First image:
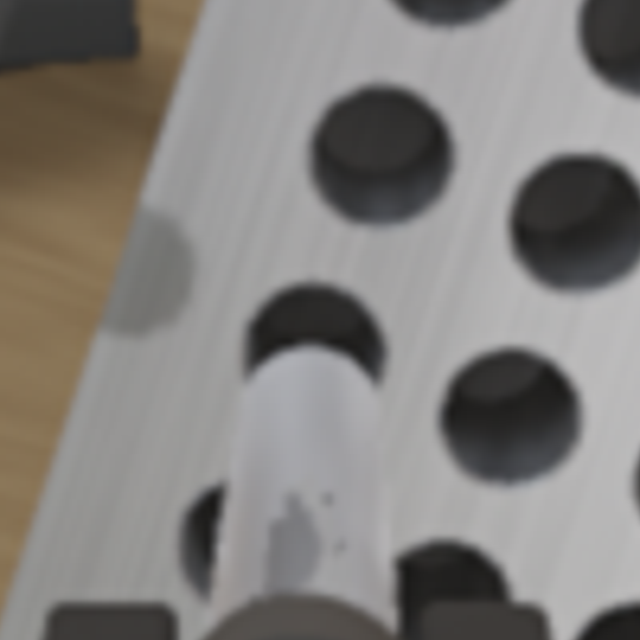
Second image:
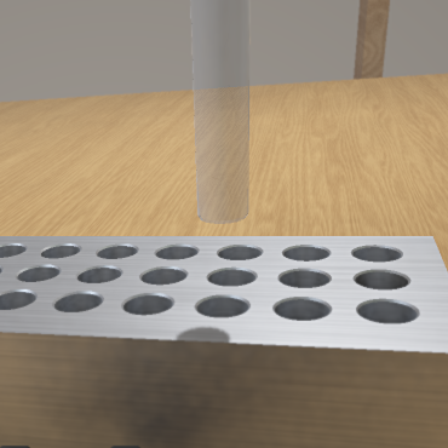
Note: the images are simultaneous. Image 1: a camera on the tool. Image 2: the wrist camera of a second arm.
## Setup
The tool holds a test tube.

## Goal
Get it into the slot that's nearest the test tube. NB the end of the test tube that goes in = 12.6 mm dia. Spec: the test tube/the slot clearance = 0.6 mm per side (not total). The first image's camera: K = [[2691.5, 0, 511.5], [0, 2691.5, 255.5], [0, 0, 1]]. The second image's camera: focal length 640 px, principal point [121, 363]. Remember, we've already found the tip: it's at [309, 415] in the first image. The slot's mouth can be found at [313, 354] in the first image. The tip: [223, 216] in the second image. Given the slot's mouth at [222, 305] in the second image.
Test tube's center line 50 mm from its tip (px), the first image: [304, 576]
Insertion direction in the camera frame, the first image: [-0.07, -0.17, 0.98]
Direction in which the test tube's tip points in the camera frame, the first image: [-0.07, -0.17, 0.98]
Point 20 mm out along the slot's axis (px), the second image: [221, 234]
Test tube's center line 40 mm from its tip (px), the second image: [220, 38]
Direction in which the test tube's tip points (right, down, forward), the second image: [0.09, 0.87, 0.49]
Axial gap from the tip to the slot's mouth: 24.5 mm
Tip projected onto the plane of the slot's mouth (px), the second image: [224, 305]
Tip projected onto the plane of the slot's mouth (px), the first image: [311, 358]
